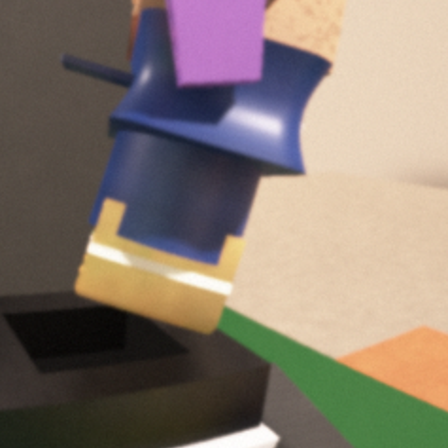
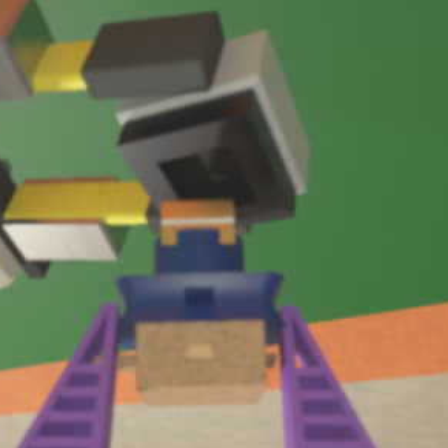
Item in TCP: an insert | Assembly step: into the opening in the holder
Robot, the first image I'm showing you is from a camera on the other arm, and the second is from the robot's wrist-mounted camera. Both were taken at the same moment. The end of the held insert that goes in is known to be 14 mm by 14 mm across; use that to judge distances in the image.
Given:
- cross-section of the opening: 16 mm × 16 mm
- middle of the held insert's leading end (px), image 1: (139, 302)
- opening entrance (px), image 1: (90, 333)
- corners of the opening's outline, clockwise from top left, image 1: (1, 313), (128, 302), (191, 352), (39, 374)
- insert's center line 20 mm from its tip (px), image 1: (199, 119)
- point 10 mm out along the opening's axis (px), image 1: (96, 247)
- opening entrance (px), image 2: (207, 183)
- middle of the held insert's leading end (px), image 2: (197, 215)
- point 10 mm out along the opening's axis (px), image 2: (200, 219)
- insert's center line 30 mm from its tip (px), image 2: (201, 357)
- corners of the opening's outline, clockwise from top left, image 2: (155, 162), (230, 145), (258, 203), (188, 216)
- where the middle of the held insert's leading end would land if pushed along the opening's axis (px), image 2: (201, 199)
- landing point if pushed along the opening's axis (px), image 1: (136, 340)
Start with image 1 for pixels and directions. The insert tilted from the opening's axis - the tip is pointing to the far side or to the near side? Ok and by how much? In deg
near side, 10°
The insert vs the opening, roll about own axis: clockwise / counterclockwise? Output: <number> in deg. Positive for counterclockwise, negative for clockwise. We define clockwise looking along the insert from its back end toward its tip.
-24
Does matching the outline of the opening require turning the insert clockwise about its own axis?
no
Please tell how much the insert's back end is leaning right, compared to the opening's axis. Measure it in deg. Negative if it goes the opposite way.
16
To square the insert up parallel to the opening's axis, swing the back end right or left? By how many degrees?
left, 16°
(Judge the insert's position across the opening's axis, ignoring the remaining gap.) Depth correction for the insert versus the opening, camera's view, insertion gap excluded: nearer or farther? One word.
farther
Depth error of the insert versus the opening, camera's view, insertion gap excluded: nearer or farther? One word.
nearer
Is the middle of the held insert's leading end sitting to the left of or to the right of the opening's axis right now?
right
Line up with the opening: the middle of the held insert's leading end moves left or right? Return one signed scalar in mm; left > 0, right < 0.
4.9
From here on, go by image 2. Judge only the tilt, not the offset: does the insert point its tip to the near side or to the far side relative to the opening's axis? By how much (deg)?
near side, 15°
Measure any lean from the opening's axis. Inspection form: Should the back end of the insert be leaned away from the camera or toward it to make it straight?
The back end should be leaned 15° toward the camera.
